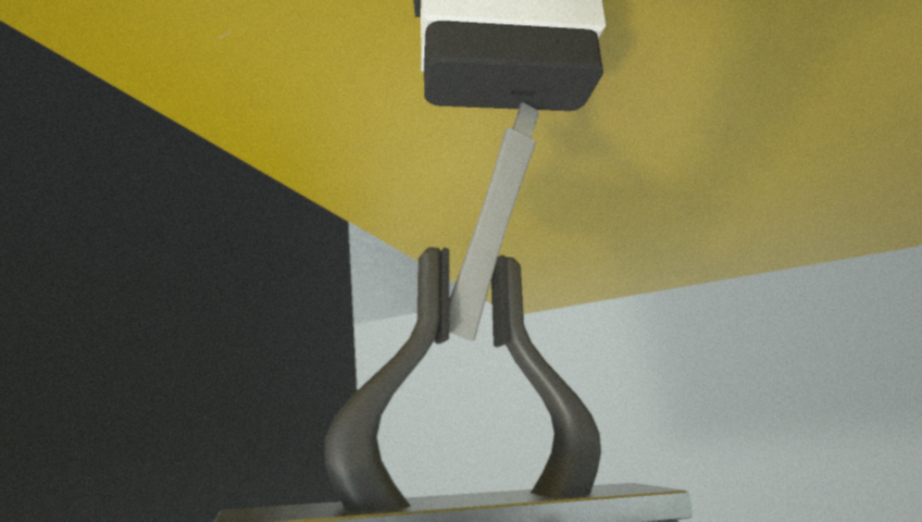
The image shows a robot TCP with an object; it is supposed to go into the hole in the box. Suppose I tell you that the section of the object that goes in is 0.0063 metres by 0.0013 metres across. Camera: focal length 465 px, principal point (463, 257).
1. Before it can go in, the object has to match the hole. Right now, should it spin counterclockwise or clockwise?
counterclockwise

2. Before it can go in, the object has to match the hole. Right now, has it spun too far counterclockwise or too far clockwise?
clockwise

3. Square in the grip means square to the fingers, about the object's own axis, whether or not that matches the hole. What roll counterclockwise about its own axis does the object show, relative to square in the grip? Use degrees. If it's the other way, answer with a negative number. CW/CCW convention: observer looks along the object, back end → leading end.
0.7

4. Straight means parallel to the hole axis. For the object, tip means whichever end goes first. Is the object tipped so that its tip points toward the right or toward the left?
Its tip points toward the right.

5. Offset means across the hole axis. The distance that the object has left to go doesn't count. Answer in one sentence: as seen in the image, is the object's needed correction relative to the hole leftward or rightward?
Its needed correction is leftward.

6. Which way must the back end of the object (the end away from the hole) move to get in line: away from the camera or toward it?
Away from the camera

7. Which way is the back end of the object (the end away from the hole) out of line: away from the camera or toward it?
Toward it

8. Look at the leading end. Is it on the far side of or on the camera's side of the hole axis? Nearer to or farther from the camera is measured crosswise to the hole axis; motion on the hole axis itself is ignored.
far side

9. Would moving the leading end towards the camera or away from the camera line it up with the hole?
towards

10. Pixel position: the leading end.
(530, 108)

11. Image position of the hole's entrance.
(523, 92)

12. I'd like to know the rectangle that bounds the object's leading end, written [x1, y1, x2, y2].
[520, 101, 540, 114]

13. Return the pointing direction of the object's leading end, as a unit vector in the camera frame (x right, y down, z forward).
[0.30, -0.90, 0.31]

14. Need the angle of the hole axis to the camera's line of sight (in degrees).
53.6 deg

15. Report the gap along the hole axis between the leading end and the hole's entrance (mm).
4 mm

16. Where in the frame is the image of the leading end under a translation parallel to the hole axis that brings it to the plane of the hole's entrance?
(529, 97)
